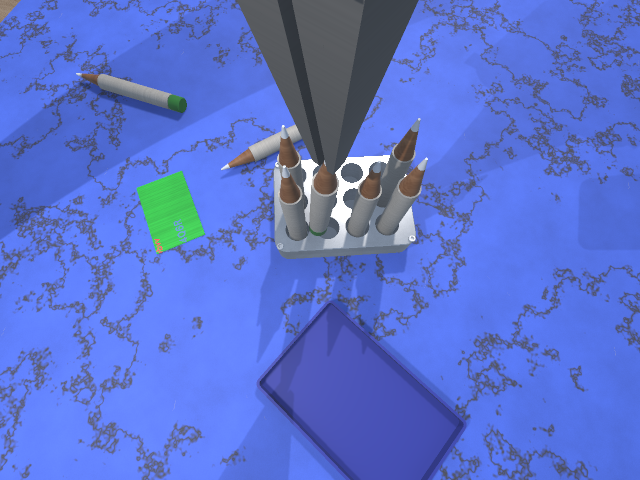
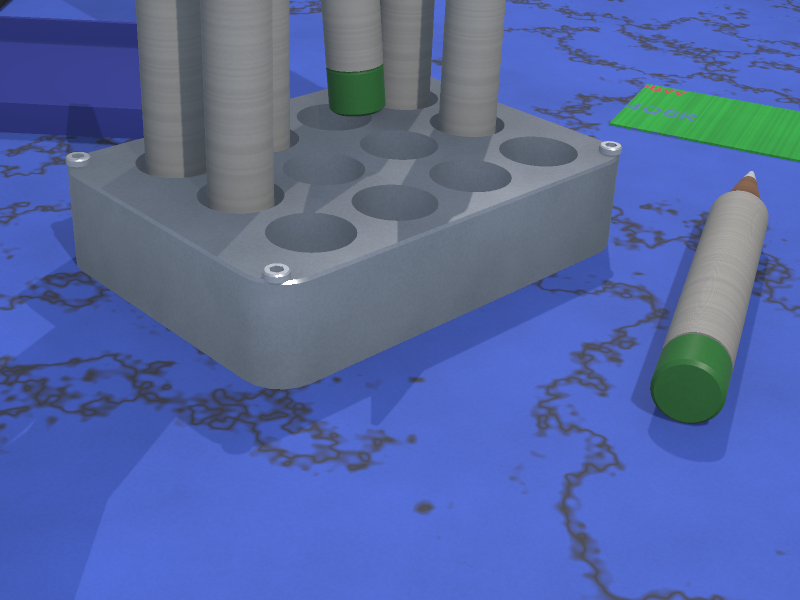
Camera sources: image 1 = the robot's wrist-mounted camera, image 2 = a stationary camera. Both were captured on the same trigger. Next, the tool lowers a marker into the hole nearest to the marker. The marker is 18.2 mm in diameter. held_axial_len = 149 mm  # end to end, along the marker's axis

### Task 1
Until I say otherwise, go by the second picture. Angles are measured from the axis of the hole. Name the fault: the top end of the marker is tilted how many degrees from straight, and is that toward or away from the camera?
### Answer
2 degrees away from the camera
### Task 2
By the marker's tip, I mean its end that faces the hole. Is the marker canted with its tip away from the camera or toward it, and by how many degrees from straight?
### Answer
Tip toward the camera, 2°
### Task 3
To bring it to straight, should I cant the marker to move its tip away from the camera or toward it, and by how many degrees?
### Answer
Tip away from the camera, 2°
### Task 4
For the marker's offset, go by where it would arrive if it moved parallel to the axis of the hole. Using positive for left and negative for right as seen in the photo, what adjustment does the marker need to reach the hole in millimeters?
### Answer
+7.4 mm
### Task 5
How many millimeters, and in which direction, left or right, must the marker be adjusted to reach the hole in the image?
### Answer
7.4 mm, left
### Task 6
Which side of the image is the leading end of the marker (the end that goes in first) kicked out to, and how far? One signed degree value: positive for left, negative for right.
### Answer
-5°
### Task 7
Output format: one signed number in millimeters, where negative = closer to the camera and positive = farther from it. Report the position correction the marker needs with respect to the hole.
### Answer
-5.8
